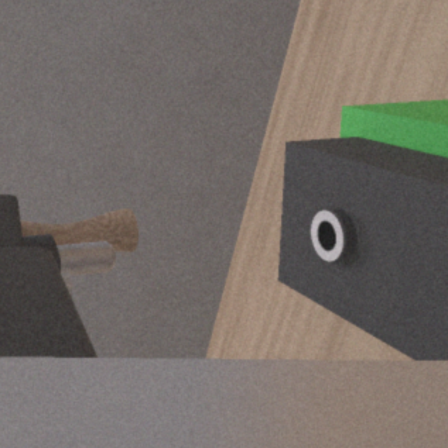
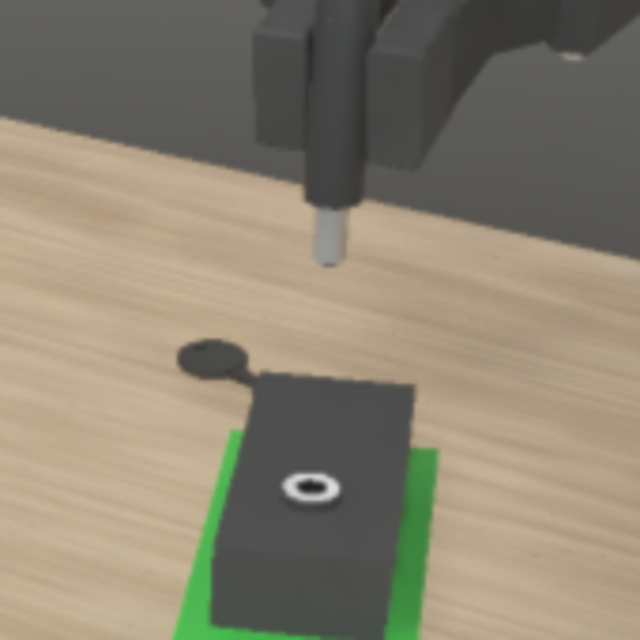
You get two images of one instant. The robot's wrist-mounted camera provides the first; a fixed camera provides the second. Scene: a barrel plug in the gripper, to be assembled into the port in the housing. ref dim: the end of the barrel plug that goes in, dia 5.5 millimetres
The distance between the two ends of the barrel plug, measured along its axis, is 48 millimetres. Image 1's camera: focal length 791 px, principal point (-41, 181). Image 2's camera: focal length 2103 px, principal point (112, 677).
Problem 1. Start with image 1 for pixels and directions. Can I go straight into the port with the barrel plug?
Yes. It's lined up and straight, so guide it straight in.
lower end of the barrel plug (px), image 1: (111, 256)
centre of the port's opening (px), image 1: (326, 235)
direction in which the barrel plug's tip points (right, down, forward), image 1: [0.98, -0.07, 0.16]
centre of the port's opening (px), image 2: (311, 487)
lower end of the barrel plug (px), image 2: (328, 261)
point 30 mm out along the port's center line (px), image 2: (323, 329)
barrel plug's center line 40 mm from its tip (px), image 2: (346, 16)
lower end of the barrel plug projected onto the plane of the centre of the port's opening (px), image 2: (311, 487)
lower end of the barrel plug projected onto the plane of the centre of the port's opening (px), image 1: (326, 236)

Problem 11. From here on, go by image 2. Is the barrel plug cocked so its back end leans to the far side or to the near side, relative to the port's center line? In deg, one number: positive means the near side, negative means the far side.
0

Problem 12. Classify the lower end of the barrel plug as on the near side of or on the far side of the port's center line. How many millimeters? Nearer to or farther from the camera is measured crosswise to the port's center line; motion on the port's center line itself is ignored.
near side, 0.1 mm
